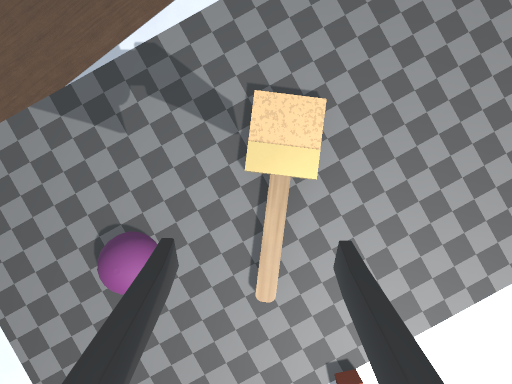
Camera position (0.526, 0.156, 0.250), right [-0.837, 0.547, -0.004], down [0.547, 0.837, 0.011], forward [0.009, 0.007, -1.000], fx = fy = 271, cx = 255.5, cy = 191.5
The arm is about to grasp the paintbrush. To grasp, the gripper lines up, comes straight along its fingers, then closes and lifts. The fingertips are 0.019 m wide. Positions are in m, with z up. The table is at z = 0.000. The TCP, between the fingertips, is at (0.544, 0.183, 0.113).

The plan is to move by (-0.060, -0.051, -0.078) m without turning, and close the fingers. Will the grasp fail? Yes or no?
Yes
